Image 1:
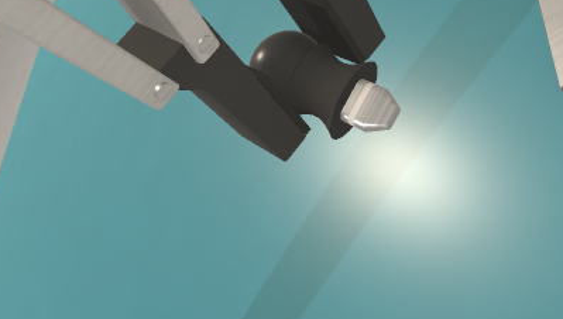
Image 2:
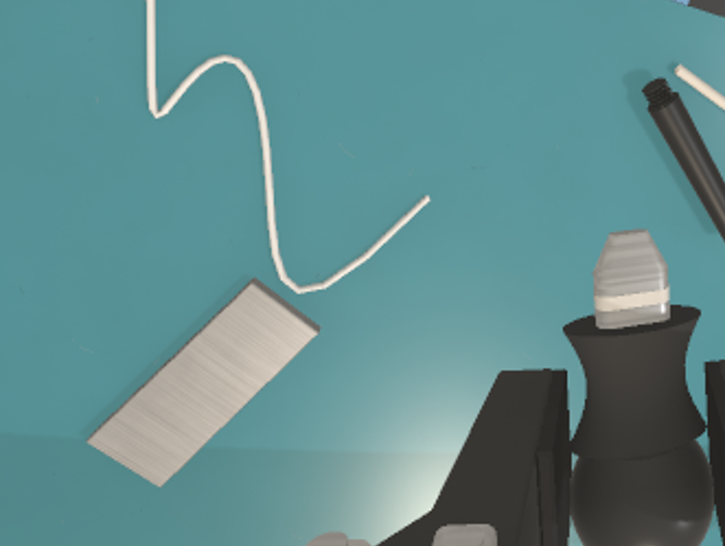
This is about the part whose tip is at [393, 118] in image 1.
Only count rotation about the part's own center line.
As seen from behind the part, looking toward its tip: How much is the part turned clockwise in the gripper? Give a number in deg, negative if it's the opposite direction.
14
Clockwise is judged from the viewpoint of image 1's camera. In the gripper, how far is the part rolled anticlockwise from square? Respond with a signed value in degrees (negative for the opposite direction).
14
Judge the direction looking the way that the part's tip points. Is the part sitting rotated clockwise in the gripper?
yes
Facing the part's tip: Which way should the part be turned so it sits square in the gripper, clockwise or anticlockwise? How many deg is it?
clockwise, 14°
